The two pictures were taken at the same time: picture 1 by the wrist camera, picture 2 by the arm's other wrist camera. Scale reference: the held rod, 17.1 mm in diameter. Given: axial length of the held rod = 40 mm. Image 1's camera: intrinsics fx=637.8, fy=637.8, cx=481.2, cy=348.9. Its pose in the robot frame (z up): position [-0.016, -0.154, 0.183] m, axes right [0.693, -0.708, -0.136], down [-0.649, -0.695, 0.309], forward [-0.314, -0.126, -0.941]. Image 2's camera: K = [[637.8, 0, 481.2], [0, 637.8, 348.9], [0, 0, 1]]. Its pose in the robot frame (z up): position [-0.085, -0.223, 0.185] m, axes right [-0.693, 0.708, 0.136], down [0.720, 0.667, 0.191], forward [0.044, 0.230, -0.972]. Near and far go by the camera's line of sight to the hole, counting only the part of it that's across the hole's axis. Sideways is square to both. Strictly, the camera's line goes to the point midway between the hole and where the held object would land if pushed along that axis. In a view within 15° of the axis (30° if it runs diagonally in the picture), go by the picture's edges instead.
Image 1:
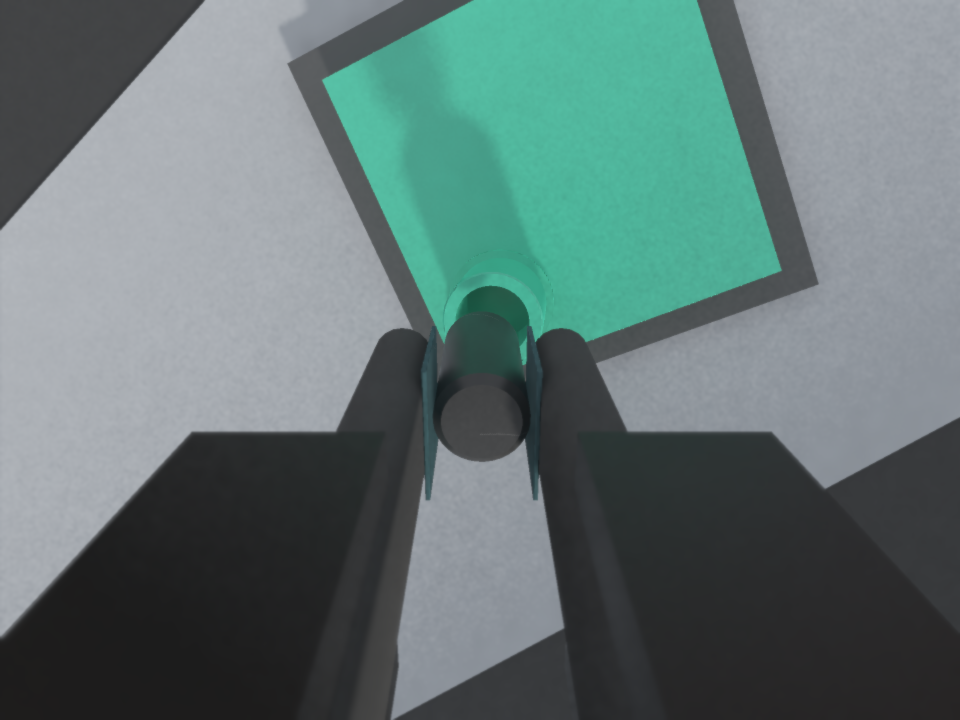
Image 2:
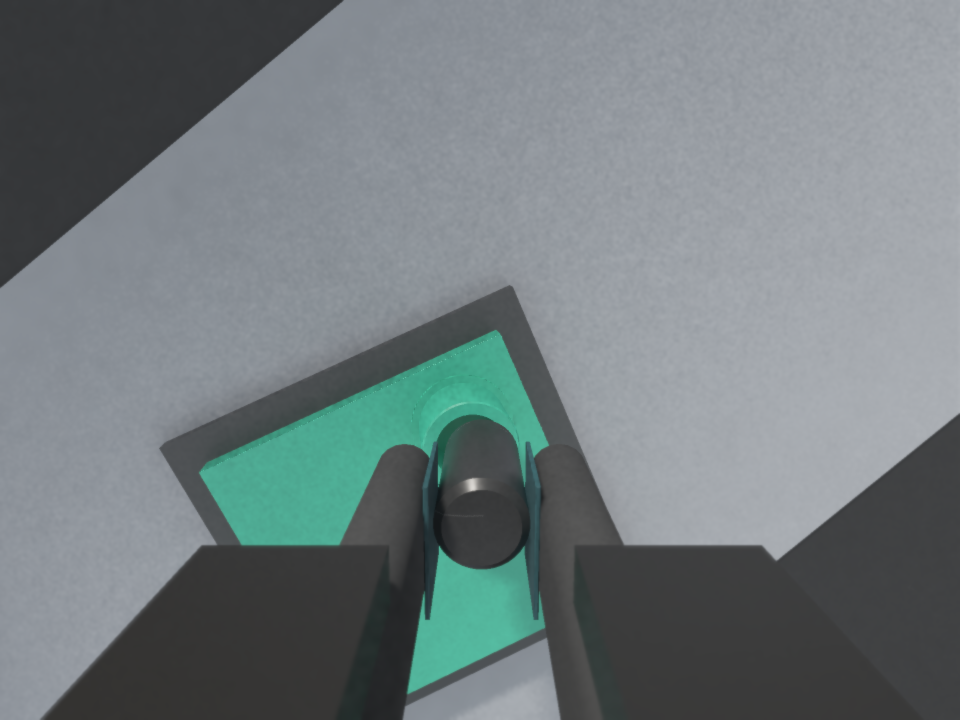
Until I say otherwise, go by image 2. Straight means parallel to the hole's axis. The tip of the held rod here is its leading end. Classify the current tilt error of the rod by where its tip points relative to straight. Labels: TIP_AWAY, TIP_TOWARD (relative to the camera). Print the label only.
TIP_AWAY
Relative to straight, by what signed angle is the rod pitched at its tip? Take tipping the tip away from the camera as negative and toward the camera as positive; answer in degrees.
-4°
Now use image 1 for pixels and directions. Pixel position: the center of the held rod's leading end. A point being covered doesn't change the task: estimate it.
(481, 344)
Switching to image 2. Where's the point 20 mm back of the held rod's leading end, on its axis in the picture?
(481, 484)
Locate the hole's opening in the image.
(471, 449)
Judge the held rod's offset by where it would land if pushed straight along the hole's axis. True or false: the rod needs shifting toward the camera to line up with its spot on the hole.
False
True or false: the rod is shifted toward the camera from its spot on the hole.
True
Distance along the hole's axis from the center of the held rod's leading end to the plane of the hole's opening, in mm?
10.0 mm
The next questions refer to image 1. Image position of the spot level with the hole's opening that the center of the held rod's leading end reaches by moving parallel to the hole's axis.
(487, 332)
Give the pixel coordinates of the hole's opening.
(492, 322)
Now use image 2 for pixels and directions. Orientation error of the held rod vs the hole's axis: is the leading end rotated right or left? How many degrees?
7° right
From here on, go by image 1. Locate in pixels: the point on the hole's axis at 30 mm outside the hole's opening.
(474, 362)
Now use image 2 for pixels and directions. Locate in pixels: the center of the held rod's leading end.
(481, 452)
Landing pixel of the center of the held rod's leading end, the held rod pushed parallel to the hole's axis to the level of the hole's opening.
(476, 438)
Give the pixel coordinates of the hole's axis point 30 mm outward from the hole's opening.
(489, 499)
